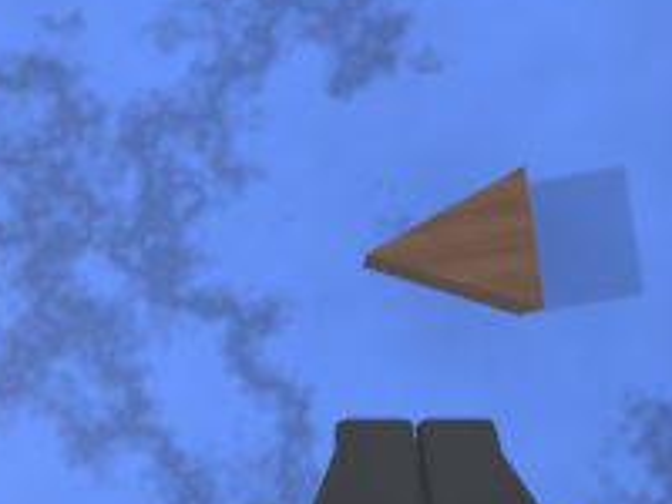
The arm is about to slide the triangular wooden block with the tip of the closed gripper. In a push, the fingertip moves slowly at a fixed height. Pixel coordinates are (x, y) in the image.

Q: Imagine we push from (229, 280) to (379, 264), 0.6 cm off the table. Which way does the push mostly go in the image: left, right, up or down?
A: right

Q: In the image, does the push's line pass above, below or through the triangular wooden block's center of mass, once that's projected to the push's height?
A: Through it

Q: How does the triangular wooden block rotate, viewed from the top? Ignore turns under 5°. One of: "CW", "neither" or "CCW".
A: neither
